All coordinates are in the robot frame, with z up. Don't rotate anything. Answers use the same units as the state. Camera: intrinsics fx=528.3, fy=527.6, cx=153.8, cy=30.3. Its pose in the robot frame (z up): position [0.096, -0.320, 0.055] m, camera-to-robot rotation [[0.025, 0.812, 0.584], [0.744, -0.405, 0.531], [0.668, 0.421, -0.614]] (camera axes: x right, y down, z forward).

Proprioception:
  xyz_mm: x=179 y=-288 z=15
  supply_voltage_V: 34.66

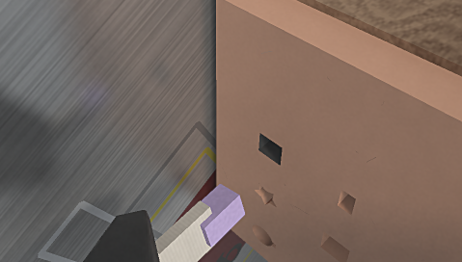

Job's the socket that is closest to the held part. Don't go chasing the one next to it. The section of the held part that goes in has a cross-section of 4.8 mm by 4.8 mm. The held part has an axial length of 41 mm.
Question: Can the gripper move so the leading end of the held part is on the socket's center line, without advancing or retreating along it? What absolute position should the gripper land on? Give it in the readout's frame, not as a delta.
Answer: x=181 y=-288 z=12
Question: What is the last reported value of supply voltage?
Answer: 34.66 V
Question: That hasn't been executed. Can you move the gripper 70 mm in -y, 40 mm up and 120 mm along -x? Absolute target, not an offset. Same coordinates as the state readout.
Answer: x=59 y=-358 z=55
